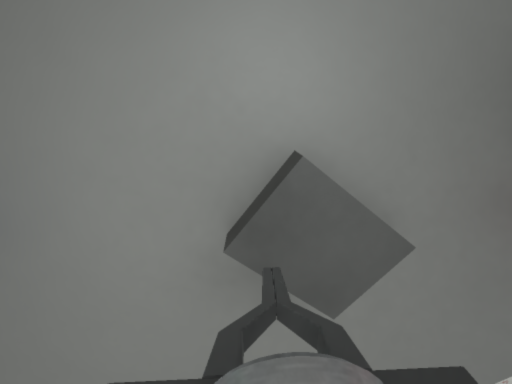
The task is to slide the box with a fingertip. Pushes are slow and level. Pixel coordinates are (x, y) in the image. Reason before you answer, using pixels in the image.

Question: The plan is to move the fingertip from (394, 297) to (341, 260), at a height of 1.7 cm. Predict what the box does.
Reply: Center of mass: (315, 240)
The line of the push goes through the center of mass.
That leaves almost no lever to turn it.
Answer: It slides along with almost no turn.
